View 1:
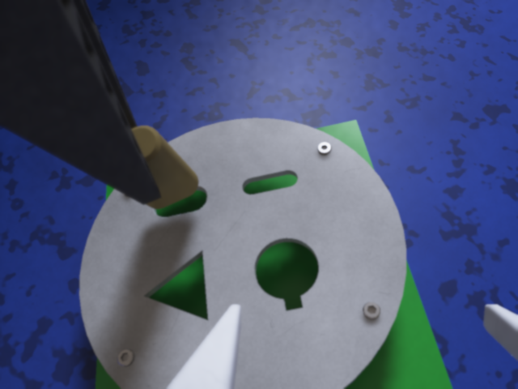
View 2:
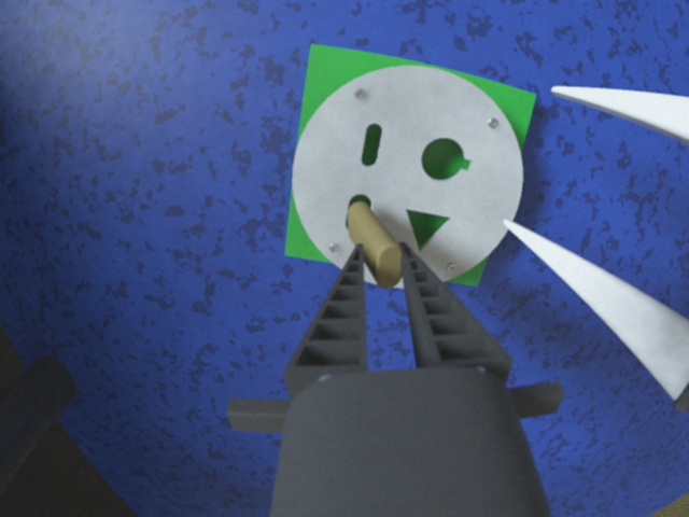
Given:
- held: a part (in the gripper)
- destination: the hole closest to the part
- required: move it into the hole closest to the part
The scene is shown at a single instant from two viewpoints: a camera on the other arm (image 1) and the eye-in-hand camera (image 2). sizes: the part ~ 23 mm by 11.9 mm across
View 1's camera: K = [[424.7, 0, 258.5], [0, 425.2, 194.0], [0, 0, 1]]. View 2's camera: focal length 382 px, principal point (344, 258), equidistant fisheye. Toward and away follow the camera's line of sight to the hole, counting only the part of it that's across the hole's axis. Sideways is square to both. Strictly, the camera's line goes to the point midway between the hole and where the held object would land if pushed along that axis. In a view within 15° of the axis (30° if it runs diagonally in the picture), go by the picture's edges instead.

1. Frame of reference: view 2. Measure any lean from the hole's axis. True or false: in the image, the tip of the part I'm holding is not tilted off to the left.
False
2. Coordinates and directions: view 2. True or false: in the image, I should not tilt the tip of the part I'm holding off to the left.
True
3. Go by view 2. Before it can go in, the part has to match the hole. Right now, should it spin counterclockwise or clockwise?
clockwise
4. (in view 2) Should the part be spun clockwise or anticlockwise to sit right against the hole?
clockwise
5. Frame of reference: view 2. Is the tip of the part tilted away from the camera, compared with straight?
No
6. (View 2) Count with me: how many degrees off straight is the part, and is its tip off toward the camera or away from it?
3 degrees, toward the camera.
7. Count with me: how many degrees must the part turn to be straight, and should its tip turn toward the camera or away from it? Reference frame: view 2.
3 degrees, away from the camera.
